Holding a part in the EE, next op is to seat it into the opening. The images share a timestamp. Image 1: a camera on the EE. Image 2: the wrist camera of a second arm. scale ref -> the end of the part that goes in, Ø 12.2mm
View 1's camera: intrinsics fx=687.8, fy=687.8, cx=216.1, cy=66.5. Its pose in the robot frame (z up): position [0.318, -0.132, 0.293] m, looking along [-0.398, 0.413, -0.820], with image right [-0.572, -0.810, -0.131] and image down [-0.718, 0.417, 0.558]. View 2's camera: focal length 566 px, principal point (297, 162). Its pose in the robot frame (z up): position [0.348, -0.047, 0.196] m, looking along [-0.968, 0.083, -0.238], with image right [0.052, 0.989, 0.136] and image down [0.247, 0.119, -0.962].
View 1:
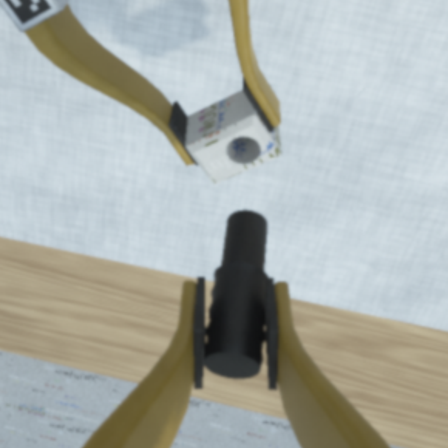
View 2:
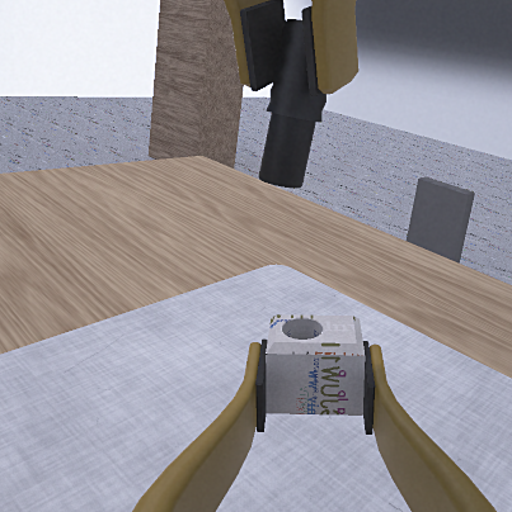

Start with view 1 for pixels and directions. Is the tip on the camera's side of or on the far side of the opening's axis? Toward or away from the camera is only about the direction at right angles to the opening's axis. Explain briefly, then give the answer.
View 1: tip at (247, 221), opening at (243, 150)
View 2: tip at (280, 182), opening at (302, 328)
Let g be the gap along the axis, d the offset away from view 1's camera, and s the offset to the right in view 1
s ≈ 0.7 mm
In view 1 it looks 20.4 mm out along the axis: 0.6 g + 0.8 d = 20.4
In view 2 it looks 37.6 mm out along the axis: 0.86 g + 0.44 d + 0.24 s = 37.6
Solving: g = 49.5 mm, d = -11.6 mm
Answer: Camera's side
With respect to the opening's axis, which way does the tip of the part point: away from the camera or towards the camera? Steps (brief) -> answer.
Tip at (247, 221)
30 mm back along its center line: (237, 318)
If it were straight, that would be at (249, 304)
The difference has a component of 16.8 px away from the camera
At about 2.7 px/mm, that's 16.8 / 2.7 = 6.2 mm
Its tail end leans asin(6.2 / 30) = 12° that way, so its tip points towards the camera
Answer: Towards
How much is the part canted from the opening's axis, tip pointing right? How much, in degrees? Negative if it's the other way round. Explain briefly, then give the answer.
Tip at (247, 221)
30 mm back along its center line: (237, 318)
If it were straight, that would be at (249, 304)
The difference has a component of 13.4 px left
At about 3.92 px/mm, that's 13.4 / 3.92 = 3.4 mm
Its tail end leans asin(3.4 / 30) = 7° that way, so its tip points right
Answer: 7
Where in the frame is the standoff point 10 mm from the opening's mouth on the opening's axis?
(243, 168)
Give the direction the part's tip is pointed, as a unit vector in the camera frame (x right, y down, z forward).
[0.12, -0.67, 0.73]
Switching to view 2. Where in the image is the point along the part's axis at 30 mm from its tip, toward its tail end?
(302, 72)
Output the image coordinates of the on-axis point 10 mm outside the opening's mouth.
(302, 298)
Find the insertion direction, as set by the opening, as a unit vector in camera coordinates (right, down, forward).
[0.00, 0.97, 0.24]
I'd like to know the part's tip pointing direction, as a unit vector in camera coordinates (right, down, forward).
[-0.20, 0.97, 0.12]
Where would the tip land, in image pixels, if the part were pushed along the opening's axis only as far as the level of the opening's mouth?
(280, 345)
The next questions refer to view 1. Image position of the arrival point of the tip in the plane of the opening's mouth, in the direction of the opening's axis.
(244, 124)
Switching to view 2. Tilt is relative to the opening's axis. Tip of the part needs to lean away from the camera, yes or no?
Yes
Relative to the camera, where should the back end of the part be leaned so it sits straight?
Toward the camera
